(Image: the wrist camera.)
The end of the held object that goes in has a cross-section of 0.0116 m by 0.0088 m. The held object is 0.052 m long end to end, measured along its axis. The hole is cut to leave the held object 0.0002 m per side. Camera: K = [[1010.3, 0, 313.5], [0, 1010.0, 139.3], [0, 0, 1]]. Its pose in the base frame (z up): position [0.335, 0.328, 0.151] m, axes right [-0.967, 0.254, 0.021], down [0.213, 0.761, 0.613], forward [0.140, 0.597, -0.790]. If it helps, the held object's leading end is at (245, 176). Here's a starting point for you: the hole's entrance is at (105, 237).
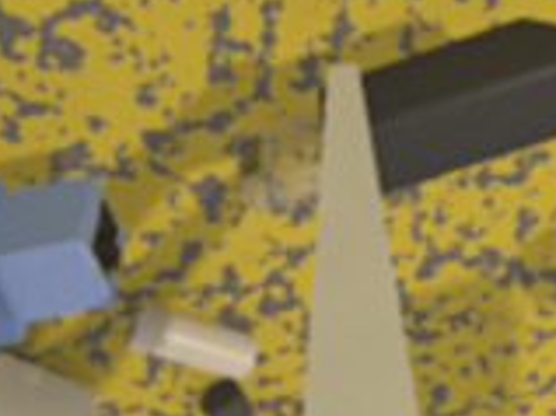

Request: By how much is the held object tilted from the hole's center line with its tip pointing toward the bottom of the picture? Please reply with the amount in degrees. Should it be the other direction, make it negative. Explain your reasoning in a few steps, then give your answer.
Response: Tip at (245, 176)
30 mm back along its center line: (432, 113)
If it were straight, that would be at (438, 134)
The difference has a component of 21.0 px toward the top of the picture
At about 6.78 px/mm, that's 21.0 / 6.78 = 3.1 mm
Its tail end leans asin(3.1 / 30) = 6° that way, so its tip points toward the bottom of the picture
=> 6
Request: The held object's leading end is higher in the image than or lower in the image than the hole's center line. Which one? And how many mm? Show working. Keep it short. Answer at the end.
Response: Tip at (245, 176), hole at (105, 237)
Gap along the axis ≈ 23.5 mm
Pushed straight in, it lands at (100, 207)
Its miss has a component of 30.7 px toward the top of the picture
Scale that way ≈ 6.44 px/mm
Offset = 30.7 / 6.44 = 4.8 mm
=> 4.8 mm higher
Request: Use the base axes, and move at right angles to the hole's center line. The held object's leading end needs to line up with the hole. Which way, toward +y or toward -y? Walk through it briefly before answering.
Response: Move toward the bottom of the picture ≈ 4.8 mm, along [0.00, 0.77, 0.63]
Move away from the viewer ≈ -0.4 mm, along [0.00, 0.63, -0.77]
y: 4.8 × 0.77 + -0.4 × 0.63 = 3.4 mm
=> +y
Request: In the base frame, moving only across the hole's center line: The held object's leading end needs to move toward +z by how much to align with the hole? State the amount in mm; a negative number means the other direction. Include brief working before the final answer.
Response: Move toward the bottom of the picture ≈ 4.8 mm, along [0.00, 0.77, 0.63]
Move away from the viewer ≈ -0.4 mm, along [0.00, 0.63, -0.77]
z: 4.8 × 0.63 + -0.4 × -0.77 = 3.3 mm
=> 3.3
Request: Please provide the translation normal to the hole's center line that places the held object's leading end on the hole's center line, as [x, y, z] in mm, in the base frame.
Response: [0.0, 3.4, 3.3]
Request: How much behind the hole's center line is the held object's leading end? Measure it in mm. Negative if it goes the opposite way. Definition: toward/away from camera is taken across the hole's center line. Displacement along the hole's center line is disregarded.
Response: 0.4
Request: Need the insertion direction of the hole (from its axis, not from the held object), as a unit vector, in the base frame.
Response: [1.00, 0.00, 0.00]
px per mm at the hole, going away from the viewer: 2.3
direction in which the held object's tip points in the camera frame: [-0.93, 0.31, 0.20]
